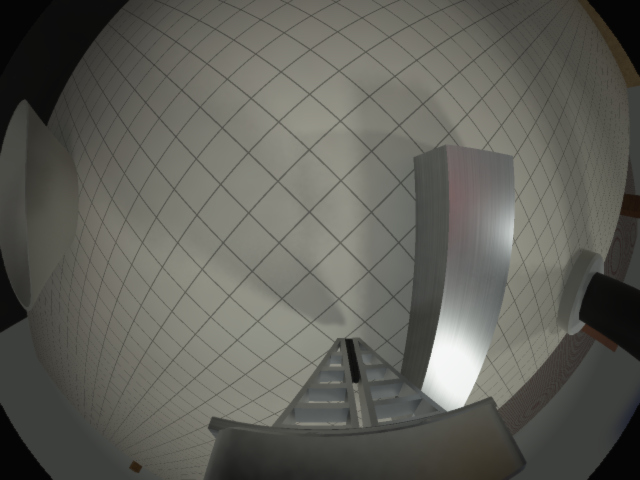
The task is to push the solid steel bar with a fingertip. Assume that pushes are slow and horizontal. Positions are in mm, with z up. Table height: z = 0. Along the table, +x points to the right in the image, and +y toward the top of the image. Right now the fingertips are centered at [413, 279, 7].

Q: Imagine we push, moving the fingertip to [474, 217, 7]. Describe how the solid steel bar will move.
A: It slides, and turns counterclockwise by about 20° (seen from above).

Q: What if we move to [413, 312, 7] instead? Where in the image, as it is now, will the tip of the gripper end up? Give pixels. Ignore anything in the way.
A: [351, 284]
